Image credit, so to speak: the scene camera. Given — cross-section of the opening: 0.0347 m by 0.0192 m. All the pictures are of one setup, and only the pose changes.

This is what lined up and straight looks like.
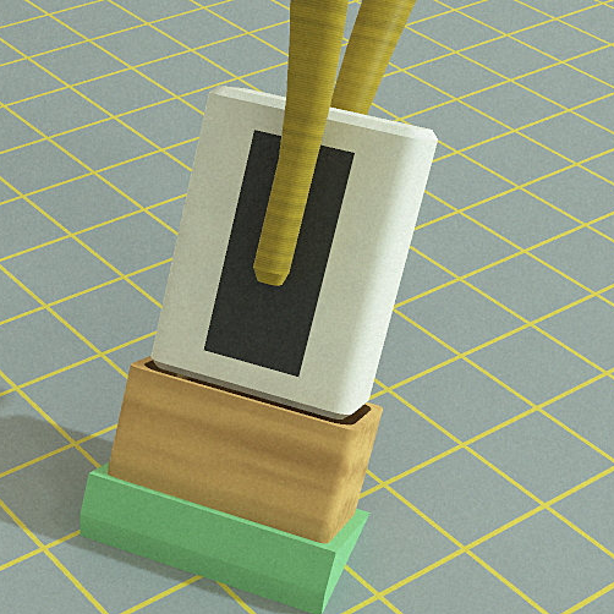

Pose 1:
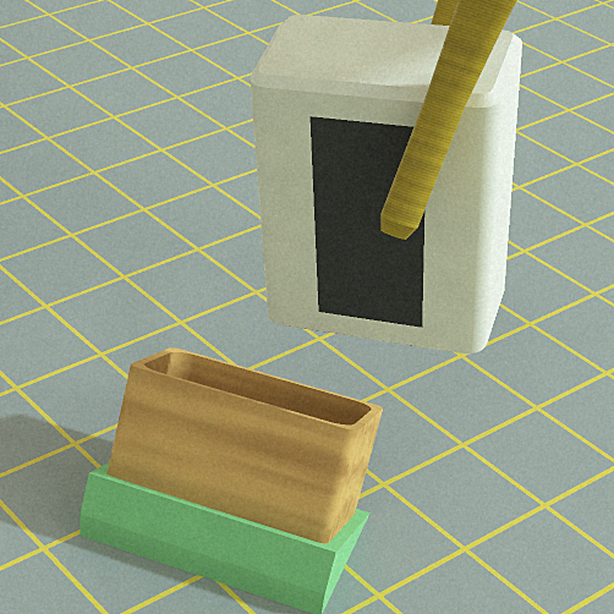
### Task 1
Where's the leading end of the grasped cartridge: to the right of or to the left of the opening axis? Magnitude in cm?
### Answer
Right, 1.60 cm
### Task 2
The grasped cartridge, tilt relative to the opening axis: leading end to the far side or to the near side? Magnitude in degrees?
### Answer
Far side, 32.9°
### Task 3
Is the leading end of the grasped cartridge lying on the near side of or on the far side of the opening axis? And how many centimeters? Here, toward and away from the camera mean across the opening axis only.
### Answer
Near side, 0.29 cm

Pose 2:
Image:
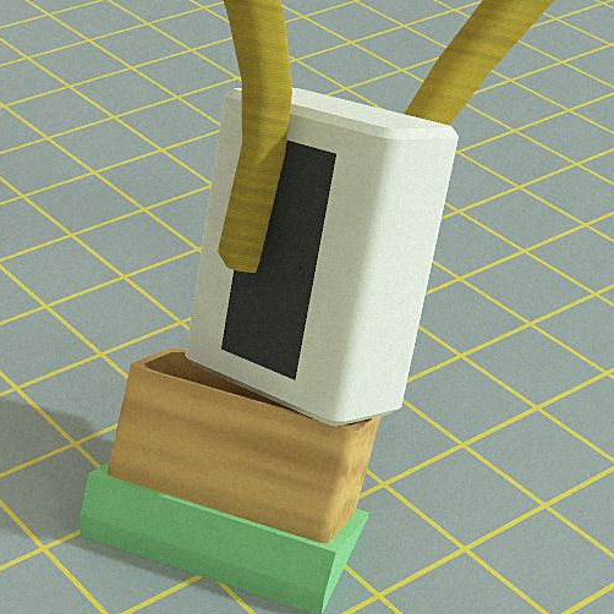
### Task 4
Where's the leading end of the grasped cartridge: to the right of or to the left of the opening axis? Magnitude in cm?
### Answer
Right, 0.48 cm
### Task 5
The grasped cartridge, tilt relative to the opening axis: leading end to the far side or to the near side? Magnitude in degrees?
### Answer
Far side, 5.6°
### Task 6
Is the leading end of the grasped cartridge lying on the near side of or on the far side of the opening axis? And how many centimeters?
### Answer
Near side, 0.05 cm

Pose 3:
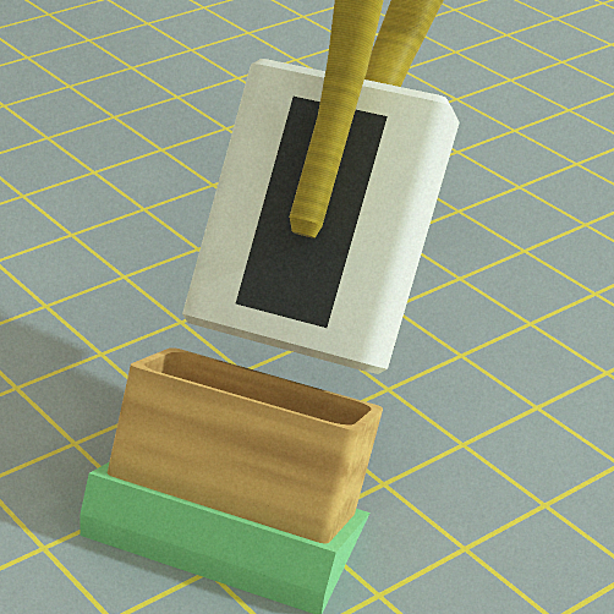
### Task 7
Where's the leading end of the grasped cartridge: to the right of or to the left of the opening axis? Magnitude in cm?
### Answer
Right, 0.25 cm
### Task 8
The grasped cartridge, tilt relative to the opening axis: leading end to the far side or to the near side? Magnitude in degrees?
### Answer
Near side, 10.3°
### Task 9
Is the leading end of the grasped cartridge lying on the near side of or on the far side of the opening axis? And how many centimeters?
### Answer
Far side, 1.19 cm

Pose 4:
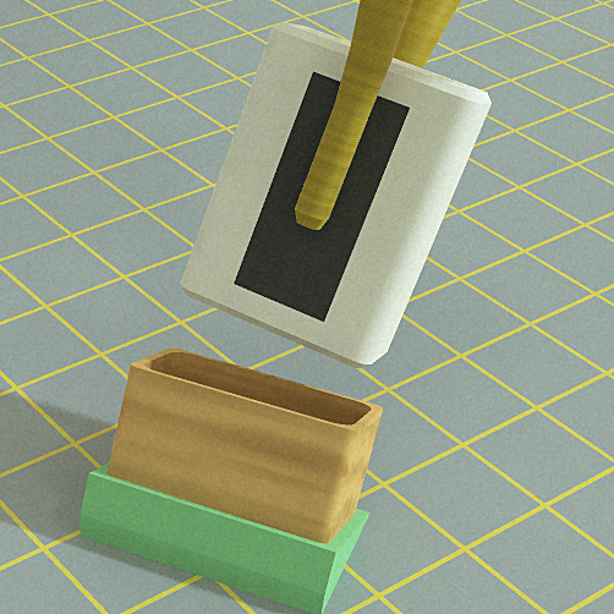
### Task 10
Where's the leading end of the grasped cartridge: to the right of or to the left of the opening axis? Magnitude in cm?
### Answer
Right, 0.13 cm
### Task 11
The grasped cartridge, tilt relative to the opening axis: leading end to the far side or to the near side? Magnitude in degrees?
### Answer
Far side, 3.0°
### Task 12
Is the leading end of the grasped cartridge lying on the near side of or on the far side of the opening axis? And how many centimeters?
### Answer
Far side, 0.61 cm

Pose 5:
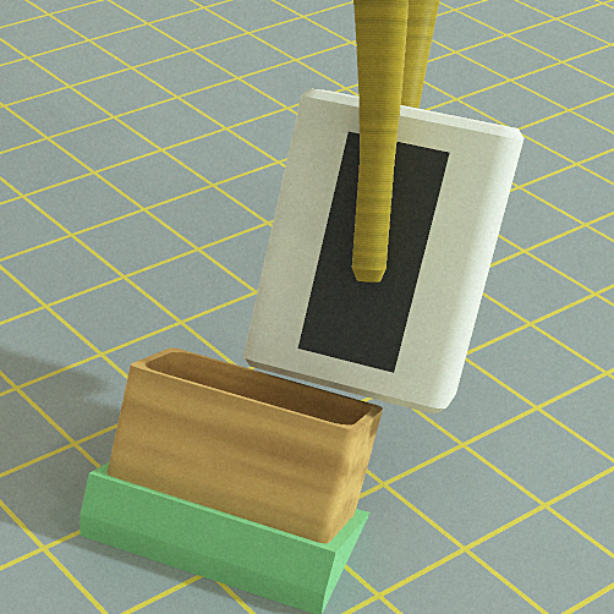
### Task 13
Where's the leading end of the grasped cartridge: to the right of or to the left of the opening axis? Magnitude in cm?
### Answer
Right, 1.37 cm
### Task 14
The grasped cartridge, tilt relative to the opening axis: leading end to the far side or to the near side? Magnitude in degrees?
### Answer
Near side, 0.2°
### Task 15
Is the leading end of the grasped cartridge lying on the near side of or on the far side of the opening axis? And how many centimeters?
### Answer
Far side, 0.73 cm

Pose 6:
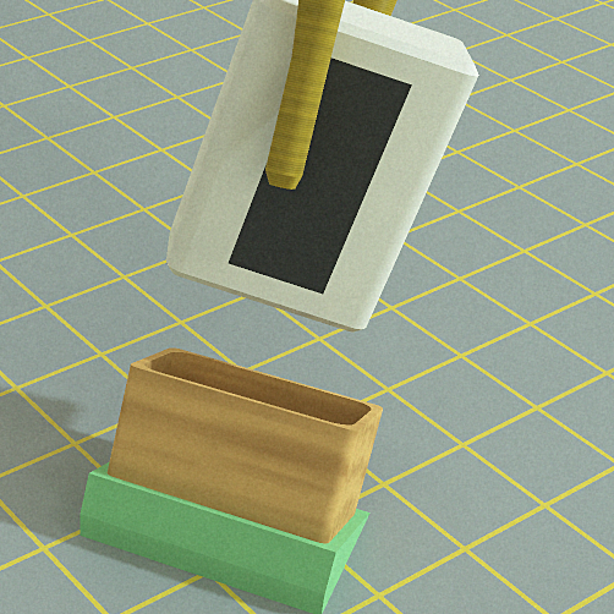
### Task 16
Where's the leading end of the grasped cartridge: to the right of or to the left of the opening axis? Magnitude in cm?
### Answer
Left, 0.30 cm
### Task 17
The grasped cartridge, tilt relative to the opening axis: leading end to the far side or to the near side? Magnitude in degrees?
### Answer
Far side, 12.3°
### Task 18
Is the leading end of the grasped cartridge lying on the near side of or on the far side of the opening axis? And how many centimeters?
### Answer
Far side, 0.52 cm

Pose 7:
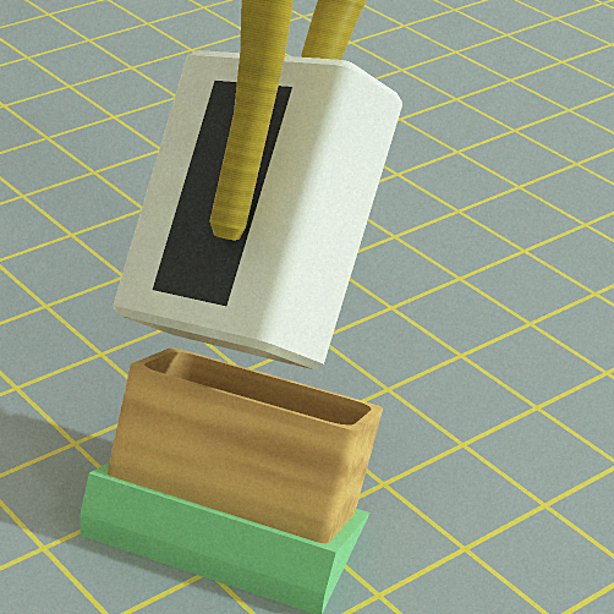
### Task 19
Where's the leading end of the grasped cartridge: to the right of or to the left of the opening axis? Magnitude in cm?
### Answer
Left, 0.85 cm
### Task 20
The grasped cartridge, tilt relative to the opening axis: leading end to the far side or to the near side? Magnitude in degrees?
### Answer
Near side, 14.4°
